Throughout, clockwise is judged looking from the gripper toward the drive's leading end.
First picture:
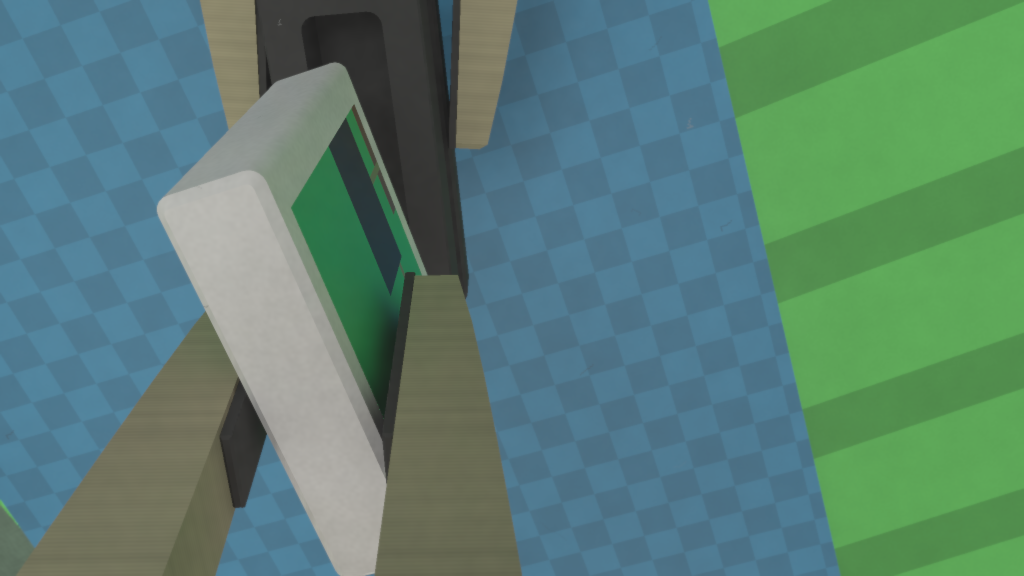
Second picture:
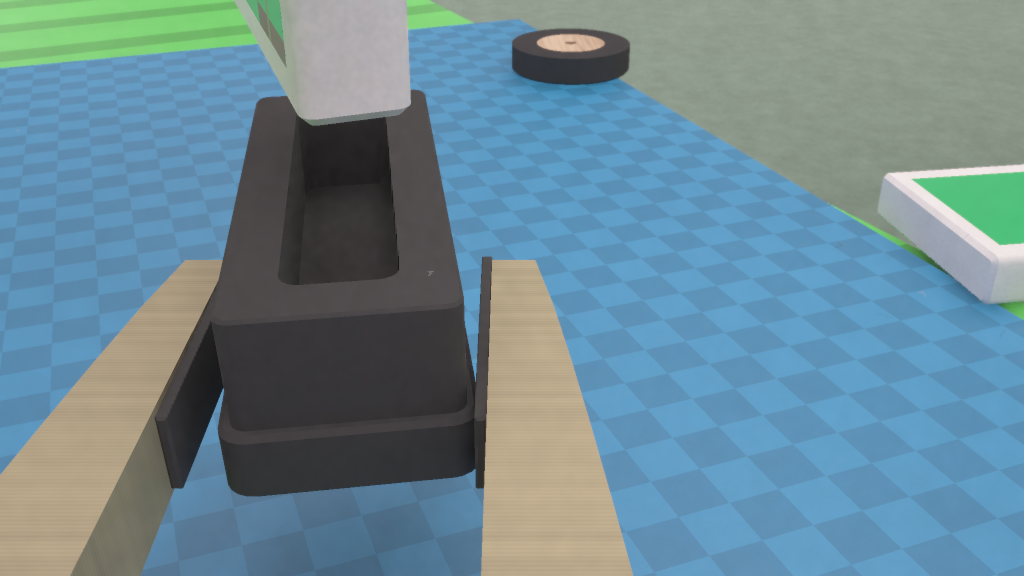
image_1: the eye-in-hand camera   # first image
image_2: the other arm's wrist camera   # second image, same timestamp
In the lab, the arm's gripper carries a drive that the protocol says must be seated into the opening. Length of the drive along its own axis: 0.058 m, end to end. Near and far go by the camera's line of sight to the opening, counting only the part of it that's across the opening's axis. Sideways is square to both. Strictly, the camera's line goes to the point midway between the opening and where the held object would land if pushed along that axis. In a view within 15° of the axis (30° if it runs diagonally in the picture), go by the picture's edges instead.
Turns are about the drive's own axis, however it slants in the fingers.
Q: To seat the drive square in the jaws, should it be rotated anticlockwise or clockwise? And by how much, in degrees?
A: Clockwise, 18°
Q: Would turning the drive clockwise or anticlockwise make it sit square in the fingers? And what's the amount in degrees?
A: Clockwise, 18°
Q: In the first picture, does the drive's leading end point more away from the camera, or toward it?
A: Away
